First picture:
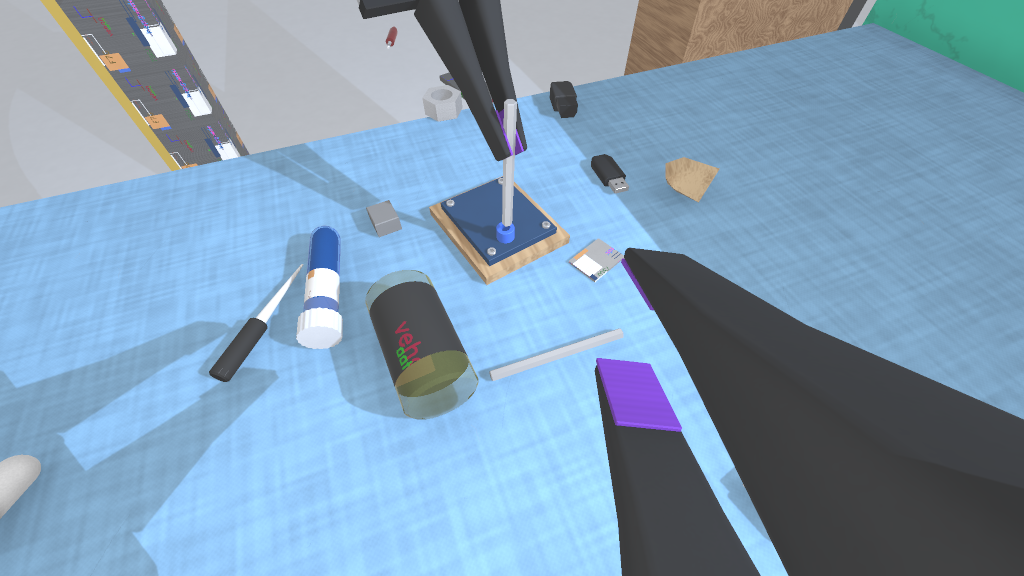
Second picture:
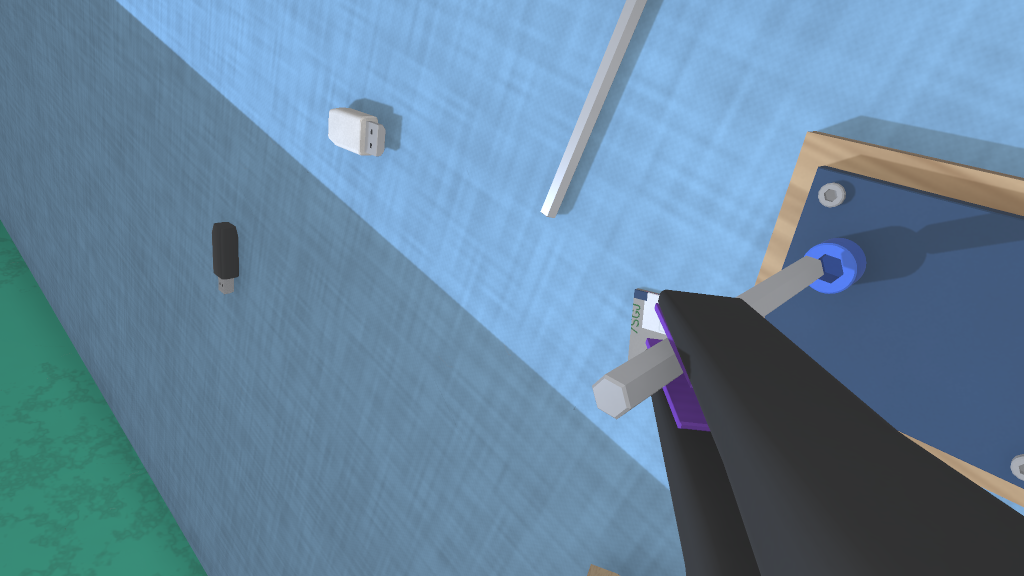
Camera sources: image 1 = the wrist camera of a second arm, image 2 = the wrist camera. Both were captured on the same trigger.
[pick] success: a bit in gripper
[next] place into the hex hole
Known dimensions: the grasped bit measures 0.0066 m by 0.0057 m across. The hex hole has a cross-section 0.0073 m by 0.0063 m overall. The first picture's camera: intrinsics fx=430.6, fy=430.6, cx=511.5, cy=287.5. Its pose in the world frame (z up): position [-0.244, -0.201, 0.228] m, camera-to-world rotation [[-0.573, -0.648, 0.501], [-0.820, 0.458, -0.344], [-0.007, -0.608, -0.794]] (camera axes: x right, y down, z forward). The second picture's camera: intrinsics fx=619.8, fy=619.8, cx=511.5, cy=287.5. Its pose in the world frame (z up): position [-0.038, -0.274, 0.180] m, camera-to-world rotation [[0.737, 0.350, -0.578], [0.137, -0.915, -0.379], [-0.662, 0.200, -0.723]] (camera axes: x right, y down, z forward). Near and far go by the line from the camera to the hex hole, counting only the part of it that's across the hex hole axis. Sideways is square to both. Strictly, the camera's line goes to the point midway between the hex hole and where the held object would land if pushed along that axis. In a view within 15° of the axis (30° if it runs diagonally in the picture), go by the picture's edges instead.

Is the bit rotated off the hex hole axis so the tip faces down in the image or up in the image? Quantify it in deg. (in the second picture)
Up, 1°
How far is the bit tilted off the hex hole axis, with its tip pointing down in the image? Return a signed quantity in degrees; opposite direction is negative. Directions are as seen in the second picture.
-1
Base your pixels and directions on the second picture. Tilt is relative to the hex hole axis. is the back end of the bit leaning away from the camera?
yes
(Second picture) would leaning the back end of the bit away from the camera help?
no
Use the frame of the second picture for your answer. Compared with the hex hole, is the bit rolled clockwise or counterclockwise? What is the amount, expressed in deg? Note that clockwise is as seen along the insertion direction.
0°
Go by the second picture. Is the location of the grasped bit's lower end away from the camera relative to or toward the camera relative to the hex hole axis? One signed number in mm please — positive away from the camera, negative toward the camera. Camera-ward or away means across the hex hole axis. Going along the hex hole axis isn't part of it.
1.4
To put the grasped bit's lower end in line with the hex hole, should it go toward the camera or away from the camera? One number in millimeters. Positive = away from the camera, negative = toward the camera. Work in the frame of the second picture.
-1.4
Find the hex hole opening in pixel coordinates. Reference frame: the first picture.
[505, 227]
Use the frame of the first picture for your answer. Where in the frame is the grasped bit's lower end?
[507, 223]
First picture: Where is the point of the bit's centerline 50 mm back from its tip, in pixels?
[508, 158]
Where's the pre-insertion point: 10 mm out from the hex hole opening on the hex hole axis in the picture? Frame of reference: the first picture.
[505, 216]
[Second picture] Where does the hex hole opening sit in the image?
[827, 268]
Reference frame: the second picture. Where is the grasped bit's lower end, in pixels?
[810, 268]
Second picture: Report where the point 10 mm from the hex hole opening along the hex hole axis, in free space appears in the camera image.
[814, 276]
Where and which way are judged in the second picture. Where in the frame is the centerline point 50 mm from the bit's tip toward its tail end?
[716, 329]
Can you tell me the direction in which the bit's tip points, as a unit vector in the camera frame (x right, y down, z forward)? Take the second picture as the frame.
[0.67, -0.24, 0.70]
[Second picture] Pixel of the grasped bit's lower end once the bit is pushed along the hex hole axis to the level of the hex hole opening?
[817, 264]
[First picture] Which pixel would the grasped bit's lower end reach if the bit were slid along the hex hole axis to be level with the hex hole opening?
[507, 229]
